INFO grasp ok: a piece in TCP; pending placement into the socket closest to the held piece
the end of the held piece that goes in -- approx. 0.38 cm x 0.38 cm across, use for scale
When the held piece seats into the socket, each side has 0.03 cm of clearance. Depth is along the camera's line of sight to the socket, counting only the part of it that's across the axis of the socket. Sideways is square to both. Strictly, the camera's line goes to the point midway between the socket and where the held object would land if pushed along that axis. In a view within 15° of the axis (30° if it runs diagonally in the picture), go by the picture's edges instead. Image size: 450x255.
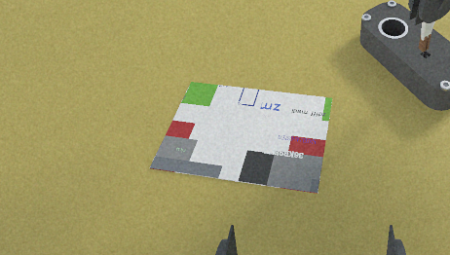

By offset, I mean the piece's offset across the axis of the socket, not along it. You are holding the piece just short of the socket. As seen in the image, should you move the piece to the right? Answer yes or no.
Yes
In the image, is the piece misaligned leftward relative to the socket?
Yes
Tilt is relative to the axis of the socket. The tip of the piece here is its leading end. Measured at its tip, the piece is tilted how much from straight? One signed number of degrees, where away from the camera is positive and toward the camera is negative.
+4°
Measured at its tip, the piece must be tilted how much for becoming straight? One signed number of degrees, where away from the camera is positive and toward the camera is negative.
-4°
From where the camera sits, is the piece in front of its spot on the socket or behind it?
in front
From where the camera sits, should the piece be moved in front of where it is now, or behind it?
behind
